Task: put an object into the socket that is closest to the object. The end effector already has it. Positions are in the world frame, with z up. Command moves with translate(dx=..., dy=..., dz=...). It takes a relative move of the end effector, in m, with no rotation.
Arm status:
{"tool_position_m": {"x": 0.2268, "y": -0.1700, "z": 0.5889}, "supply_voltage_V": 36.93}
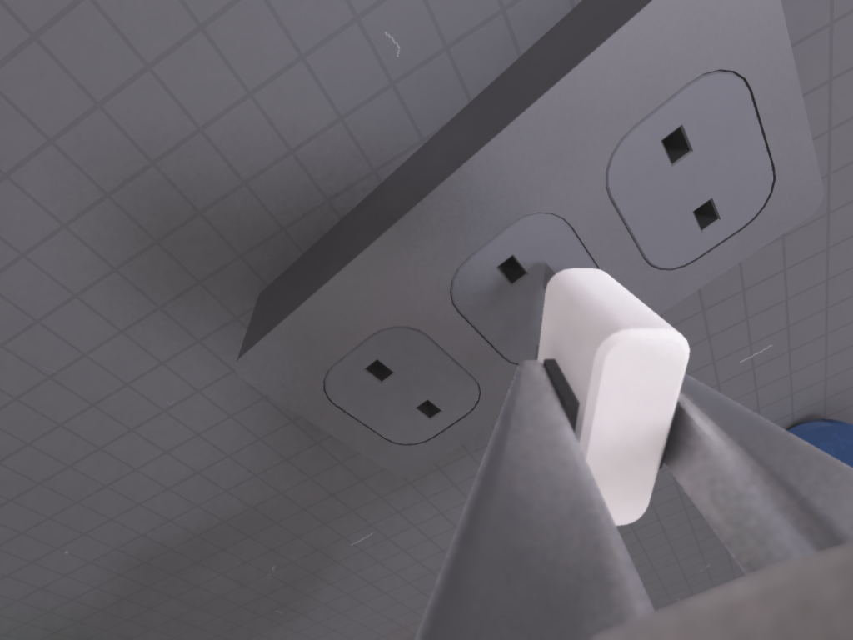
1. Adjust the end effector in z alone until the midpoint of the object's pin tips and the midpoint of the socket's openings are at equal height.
translate(dx=0.0000, dy=0.0000, dz=-0.0077)
